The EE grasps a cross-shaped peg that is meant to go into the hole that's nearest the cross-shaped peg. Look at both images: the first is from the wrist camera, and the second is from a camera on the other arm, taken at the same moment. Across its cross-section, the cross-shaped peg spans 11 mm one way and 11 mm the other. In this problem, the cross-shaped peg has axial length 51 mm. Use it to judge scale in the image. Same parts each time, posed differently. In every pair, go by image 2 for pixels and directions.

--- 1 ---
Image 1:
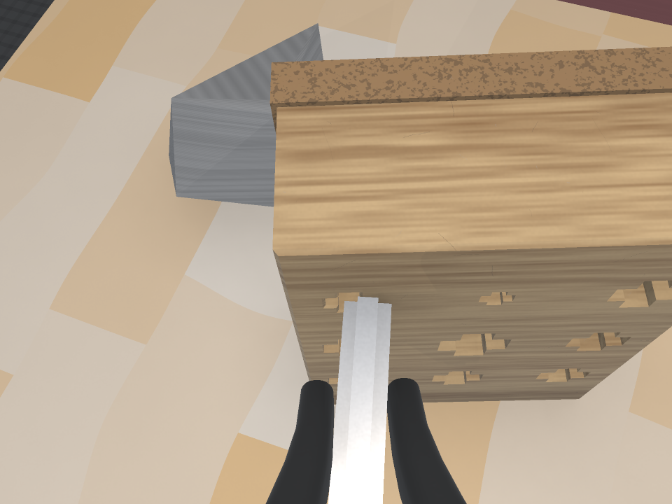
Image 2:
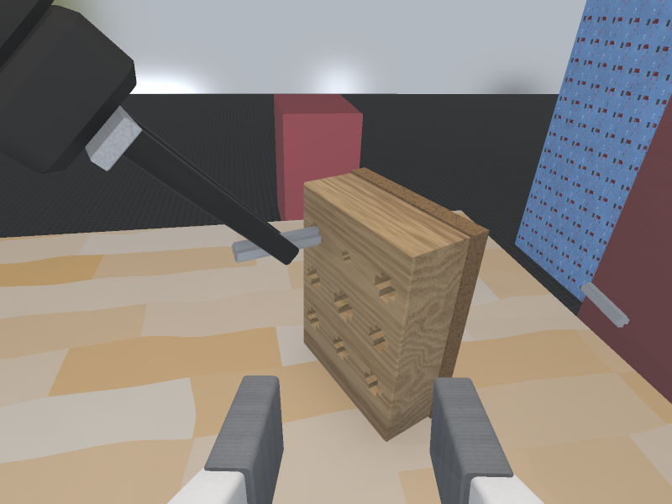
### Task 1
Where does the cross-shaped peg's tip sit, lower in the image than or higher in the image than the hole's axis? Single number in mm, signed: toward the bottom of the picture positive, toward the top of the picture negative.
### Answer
3
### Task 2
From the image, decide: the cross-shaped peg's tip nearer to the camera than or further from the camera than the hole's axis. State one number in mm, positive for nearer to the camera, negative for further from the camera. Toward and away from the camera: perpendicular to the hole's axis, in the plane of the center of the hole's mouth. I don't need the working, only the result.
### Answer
3
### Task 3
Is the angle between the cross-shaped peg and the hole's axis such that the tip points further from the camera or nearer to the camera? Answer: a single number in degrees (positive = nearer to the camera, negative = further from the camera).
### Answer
5
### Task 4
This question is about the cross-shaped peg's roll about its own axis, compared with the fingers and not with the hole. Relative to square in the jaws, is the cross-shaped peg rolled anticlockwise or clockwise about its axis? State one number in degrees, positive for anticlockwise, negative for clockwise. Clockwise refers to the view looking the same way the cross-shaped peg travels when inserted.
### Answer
0
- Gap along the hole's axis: 1 mm

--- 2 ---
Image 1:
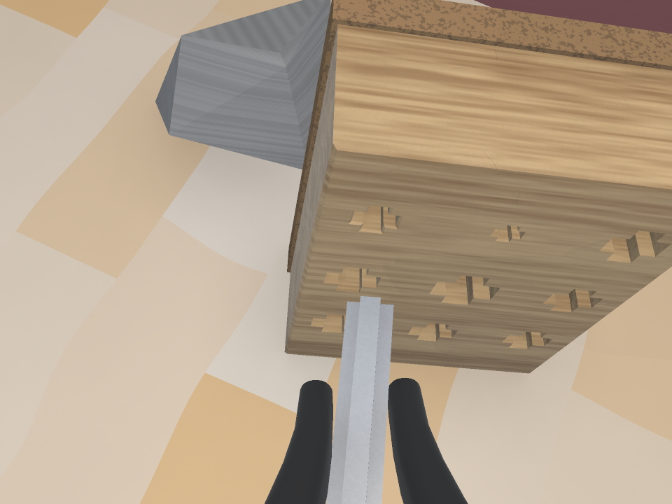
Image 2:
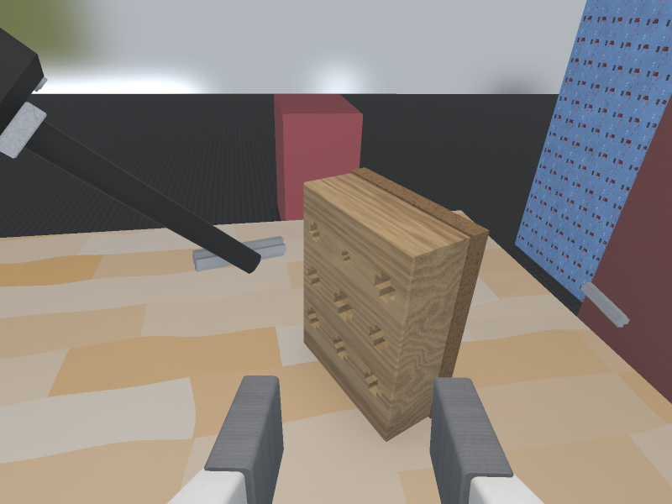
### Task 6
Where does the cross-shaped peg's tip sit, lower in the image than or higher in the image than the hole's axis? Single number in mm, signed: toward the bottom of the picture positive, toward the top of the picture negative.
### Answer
3
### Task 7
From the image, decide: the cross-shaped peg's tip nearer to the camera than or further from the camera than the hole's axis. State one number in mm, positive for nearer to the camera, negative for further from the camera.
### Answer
-3
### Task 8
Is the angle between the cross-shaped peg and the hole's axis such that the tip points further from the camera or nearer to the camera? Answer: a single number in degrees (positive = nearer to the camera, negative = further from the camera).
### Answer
2
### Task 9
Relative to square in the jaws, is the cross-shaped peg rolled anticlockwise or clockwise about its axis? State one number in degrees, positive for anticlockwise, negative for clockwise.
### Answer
0
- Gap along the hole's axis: 22 mm

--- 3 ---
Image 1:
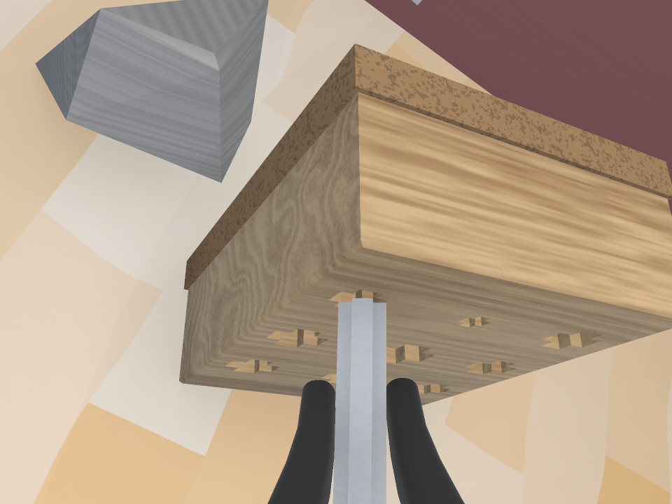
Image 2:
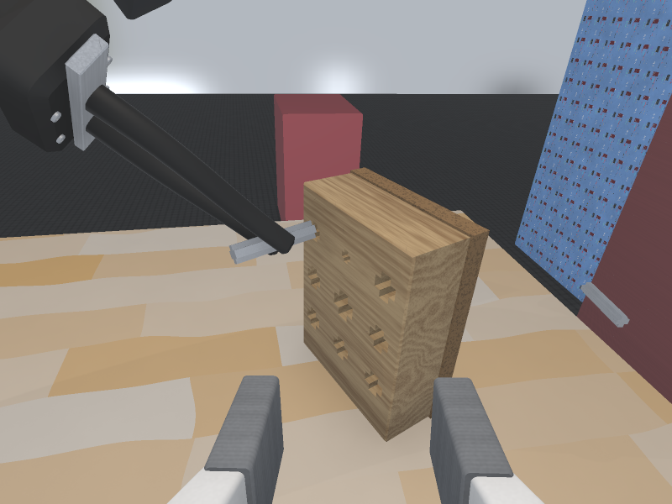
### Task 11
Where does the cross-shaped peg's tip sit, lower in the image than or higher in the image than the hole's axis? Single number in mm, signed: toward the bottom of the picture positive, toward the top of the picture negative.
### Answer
-2
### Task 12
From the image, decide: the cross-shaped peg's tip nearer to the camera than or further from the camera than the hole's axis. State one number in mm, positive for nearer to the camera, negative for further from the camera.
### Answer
1
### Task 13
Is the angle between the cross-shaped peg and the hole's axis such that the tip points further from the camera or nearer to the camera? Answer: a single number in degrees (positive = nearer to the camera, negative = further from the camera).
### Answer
2
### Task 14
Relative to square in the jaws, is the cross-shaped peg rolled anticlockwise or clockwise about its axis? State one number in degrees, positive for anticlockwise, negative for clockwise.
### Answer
0
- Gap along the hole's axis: 2 mm

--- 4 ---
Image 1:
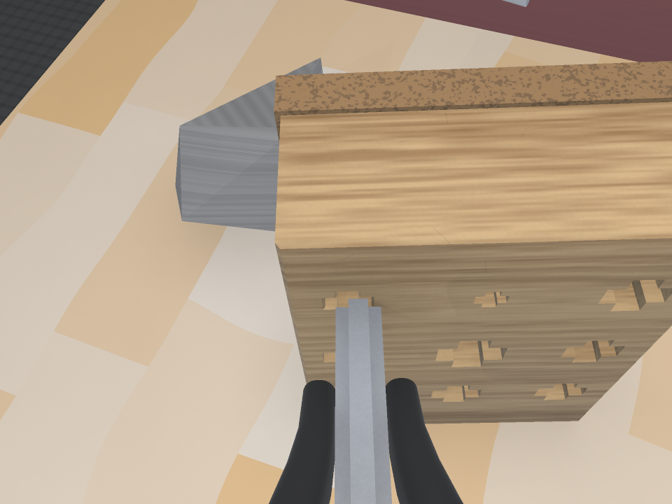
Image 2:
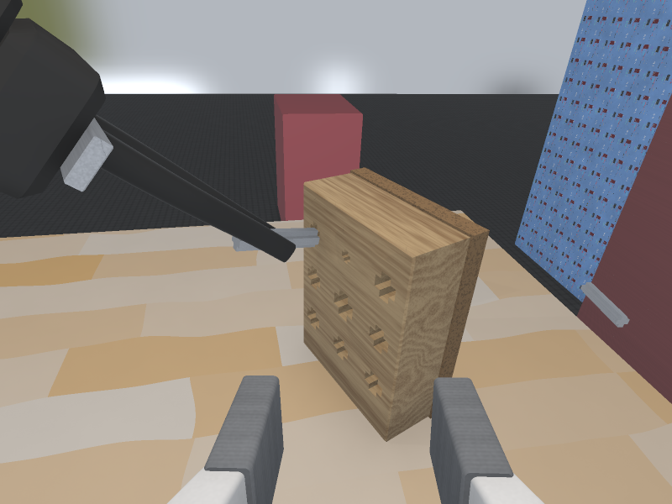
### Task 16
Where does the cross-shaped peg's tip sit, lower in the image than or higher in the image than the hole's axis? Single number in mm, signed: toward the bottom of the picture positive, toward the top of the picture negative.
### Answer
4
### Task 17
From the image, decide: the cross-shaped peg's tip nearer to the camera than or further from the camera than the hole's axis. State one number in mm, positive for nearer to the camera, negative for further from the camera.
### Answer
1
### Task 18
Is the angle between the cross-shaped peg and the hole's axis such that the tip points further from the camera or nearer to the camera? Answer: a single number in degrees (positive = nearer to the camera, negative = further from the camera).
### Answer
-6
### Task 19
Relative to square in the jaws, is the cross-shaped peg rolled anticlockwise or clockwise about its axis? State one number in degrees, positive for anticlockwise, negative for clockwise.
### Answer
0
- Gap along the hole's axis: 1 mm
